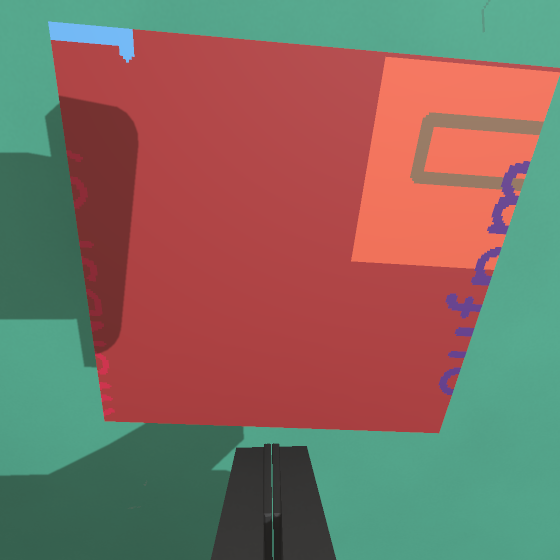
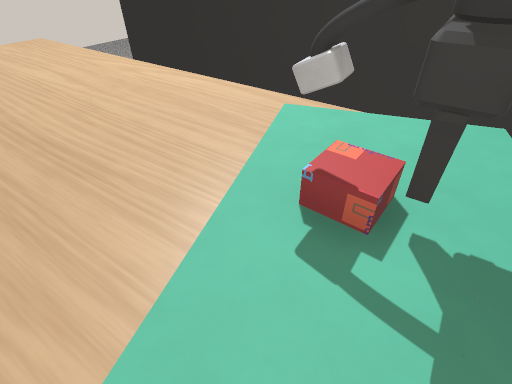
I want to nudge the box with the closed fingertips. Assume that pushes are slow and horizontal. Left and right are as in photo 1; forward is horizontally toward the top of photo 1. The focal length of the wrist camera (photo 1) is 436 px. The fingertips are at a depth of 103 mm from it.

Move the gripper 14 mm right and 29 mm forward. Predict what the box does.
It slides, and turns counterclockwise by about 10° (seen from above).

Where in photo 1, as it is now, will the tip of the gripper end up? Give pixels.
(336, 368)

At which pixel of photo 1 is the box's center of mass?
(286, 233)

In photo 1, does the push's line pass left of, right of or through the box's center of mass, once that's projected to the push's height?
Right of it
